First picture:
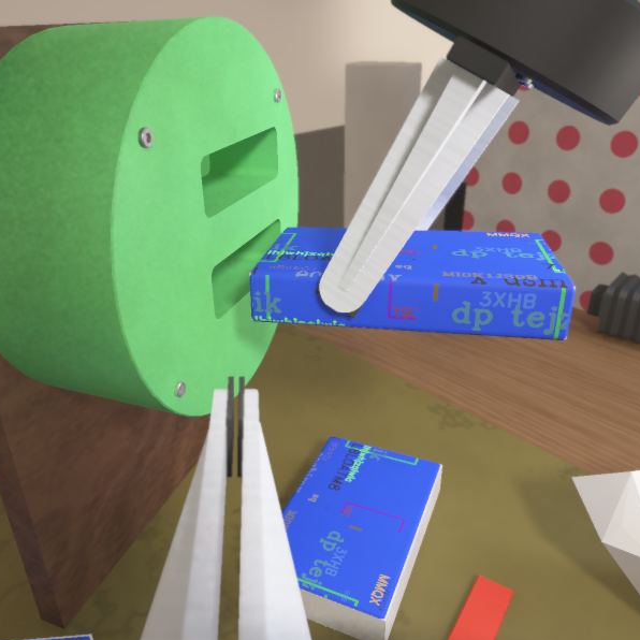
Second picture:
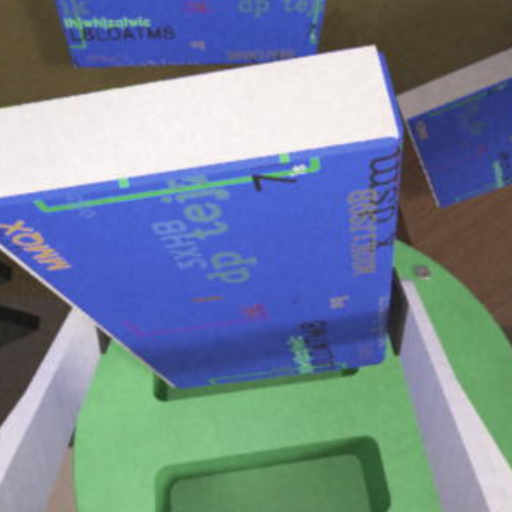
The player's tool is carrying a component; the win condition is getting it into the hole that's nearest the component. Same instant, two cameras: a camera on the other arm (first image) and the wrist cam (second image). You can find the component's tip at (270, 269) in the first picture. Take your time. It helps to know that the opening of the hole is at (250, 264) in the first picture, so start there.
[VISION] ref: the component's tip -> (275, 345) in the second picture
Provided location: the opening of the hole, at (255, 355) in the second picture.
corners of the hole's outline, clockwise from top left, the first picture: (210, 269), (280, 216), (282, 261), (215, 322)
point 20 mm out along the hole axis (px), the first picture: (296, 269)
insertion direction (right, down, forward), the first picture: [-0.92, -0.14, 0.38]
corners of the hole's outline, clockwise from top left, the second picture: (151, 337), (348, 312), (362, 374), (153, 403)
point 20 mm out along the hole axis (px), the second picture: (255, 333)
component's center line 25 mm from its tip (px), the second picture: (261, 316)
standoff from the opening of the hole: 12 mm
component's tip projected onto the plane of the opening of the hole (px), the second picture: (274, 358)
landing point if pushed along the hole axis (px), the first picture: (244, 266)
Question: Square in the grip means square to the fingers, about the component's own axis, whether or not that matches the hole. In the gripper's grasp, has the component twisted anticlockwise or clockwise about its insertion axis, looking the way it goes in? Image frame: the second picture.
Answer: Anticlockwise
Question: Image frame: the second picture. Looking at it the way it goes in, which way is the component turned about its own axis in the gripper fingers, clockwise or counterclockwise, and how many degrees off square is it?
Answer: 4.5° counterclockwise
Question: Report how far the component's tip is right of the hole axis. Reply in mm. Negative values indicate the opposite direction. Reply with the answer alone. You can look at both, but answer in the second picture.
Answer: +6
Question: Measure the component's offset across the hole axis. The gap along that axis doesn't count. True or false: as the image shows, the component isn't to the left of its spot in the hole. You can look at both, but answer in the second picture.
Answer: True
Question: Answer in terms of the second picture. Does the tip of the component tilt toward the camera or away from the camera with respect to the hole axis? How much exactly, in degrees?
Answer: 1.6° away
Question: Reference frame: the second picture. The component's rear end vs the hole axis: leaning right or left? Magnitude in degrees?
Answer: 10.1° left
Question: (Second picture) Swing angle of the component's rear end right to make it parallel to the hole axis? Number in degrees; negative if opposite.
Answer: +10.1
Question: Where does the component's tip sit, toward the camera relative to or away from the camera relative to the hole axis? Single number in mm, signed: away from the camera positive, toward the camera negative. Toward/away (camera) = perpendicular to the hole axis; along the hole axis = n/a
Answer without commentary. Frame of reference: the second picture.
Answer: -1
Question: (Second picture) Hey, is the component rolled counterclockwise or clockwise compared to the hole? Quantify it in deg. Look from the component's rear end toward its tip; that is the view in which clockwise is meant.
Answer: 3.7° clockwise
